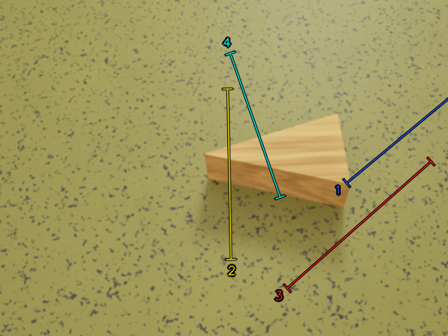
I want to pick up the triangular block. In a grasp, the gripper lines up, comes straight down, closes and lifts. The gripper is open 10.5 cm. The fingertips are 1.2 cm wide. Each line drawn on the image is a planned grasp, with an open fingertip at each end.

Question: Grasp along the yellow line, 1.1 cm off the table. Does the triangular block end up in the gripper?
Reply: Yes.
